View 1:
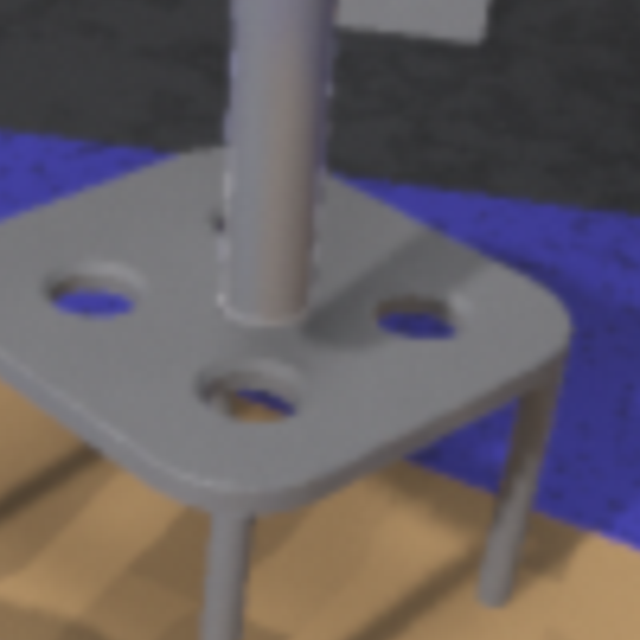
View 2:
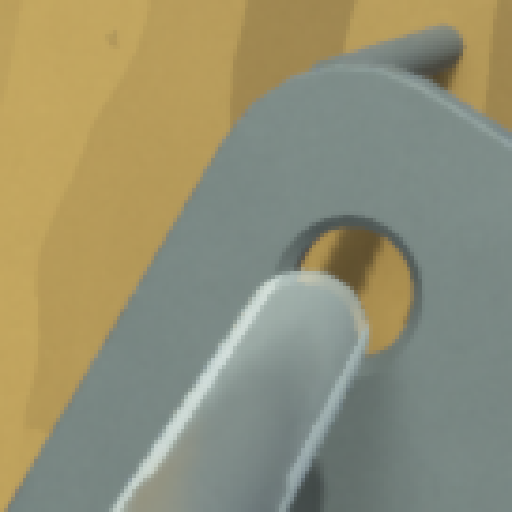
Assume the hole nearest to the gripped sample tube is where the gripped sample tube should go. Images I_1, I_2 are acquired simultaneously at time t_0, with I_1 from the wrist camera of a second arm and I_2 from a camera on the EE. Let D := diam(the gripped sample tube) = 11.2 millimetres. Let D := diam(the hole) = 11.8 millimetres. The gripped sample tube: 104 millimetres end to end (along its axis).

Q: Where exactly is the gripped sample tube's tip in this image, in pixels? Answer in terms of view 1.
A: (265, 312)

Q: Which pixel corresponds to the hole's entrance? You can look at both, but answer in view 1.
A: (252, 388)

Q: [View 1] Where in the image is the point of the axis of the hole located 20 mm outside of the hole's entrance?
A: (268, 241)

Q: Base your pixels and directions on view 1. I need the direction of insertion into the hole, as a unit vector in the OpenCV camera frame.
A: [-0.02, 0.75, 0.66]

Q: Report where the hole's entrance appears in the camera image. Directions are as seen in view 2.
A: (346, 296)

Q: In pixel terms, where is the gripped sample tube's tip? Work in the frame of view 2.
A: (307, 329)

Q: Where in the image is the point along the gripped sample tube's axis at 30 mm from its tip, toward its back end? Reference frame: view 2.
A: (215, 487)

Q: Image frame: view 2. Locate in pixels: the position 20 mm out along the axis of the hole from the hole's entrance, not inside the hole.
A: (277, 341)

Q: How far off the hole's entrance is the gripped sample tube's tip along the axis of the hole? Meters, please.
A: 0.010 m

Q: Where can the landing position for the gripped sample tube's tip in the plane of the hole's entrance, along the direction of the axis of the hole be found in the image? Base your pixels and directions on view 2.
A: (341, 307)

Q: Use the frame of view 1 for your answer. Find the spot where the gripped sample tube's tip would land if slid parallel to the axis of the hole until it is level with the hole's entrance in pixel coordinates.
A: (258, 385)

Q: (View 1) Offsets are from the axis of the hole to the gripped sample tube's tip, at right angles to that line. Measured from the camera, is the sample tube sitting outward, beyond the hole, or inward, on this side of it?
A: Outward

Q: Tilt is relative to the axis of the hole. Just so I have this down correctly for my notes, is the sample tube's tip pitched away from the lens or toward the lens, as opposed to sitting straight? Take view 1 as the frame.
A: Toward

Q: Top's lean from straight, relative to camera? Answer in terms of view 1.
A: 11° away from the camera.

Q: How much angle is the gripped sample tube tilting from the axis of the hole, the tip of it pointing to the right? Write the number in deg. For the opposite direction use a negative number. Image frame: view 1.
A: 2

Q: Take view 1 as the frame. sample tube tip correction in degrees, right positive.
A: -2

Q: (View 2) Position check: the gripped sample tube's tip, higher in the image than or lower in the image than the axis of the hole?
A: Lower

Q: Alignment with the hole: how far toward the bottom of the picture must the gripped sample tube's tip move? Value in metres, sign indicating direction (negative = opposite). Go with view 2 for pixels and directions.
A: -0.001
